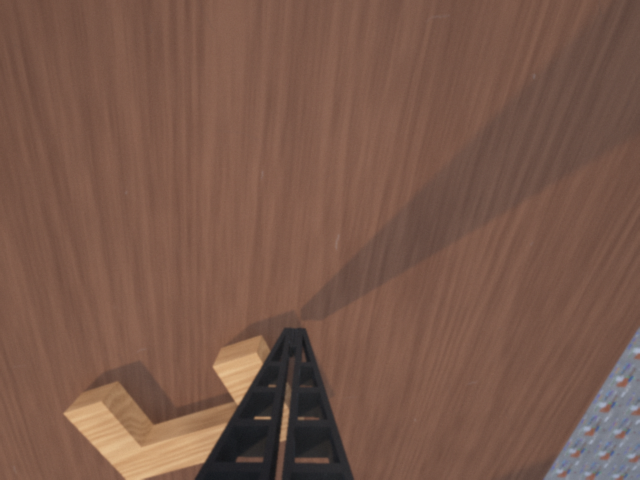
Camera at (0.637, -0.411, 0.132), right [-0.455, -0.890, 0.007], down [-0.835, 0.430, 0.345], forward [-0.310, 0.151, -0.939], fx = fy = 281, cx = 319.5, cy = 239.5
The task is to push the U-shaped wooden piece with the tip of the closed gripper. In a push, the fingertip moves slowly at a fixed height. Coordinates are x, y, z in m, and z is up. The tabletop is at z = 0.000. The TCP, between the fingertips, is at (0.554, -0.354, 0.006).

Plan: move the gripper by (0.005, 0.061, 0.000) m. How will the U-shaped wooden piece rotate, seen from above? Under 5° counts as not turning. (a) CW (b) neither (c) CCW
c
